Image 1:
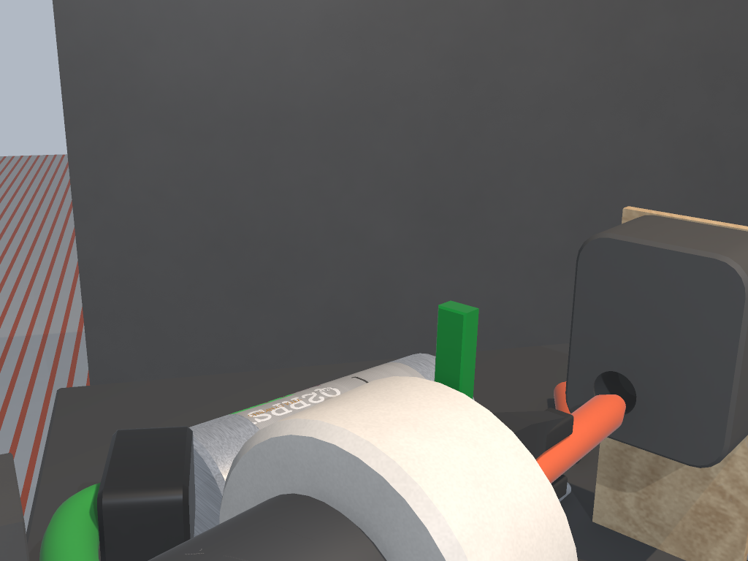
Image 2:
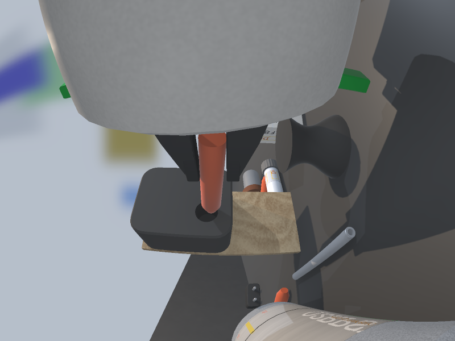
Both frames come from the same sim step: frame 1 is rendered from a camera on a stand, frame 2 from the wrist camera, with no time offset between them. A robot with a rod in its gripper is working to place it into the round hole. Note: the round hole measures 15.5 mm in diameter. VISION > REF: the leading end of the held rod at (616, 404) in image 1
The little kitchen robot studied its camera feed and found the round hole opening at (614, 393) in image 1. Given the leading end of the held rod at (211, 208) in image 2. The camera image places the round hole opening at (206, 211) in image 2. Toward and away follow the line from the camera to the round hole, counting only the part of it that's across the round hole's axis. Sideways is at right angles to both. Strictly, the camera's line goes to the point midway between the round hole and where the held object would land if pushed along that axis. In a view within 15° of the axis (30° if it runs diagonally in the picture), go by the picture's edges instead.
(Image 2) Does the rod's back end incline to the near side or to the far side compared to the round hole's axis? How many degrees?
0°
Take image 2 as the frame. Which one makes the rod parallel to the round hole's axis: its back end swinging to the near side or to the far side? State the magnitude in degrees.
0°
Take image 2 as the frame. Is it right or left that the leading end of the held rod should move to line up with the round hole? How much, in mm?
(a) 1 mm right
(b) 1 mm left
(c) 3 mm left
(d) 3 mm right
c
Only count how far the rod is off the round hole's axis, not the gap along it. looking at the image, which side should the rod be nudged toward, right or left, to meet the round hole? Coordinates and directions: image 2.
left
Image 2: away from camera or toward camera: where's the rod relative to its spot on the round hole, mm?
away from camera, 1 mm
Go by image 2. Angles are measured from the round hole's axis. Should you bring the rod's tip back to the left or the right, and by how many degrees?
The right, 2°
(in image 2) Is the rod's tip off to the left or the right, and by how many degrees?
The left, 2°
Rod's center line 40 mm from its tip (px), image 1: (553, 453)
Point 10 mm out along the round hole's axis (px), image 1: (600, 403)
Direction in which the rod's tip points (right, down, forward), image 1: [0.66, -0.27, 0.70]
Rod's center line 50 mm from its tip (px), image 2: (212, 157)
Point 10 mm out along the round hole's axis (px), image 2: (205, 204)
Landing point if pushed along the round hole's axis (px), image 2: (211, 209)
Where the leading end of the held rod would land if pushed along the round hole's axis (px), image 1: (617, 403)
